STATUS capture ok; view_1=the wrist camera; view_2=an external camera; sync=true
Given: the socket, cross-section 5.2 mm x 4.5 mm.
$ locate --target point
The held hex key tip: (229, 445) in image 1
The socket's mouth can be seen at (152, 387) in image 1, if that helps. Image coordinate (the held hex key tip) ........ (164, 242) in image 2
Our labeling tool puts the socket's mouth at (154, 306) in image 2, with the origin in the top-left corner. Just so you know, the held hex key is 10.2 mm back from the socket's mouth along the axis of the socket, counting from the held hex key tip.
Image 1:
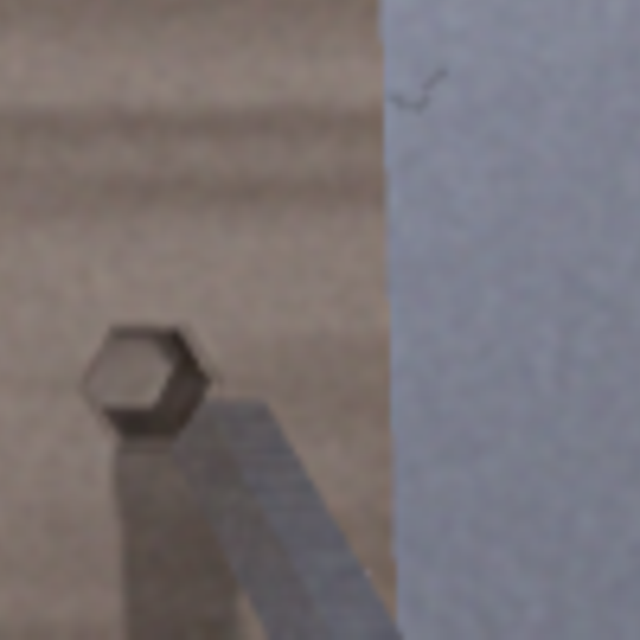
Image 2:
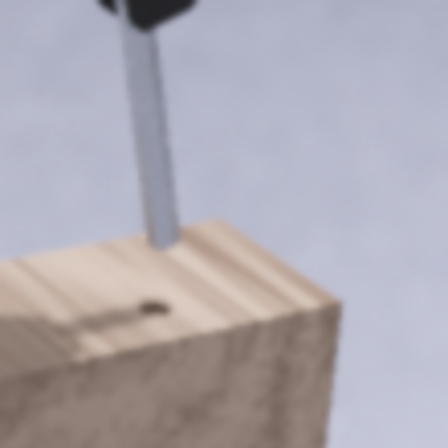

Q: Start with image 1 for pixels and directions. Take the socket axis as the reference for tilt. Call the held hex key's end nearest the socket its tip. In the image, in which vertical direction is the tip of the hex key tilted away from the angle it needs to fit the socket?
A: Up

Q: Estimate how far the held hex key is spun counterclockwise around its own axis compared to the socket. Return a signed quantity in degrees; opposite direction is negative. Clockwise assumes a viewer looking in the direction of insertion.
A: 0

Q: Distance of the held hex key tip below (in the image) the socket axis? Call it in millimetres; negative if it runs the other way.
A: -0.3
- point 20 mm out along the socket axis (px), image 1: (276, 520)
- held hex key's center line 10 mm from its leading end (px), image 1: (302, 577)
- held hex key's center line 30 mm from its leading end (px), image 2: (141, 58)
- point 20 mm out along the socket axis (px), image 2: (165, 177)
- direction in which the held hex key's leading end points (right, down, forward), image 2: [0.07, 0.85, 0.52]
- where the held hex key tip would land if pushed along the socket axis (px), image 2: (158, 308)
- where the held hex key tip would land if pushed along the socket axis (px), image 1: (168, 381)

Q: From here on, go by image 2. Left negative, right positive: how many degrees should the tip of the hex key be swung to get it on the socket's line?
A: -10°

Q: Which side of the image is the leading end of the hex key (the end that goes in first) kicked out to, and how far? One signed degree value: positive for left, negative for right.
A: -10°

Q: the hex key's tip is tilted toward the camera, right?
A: no
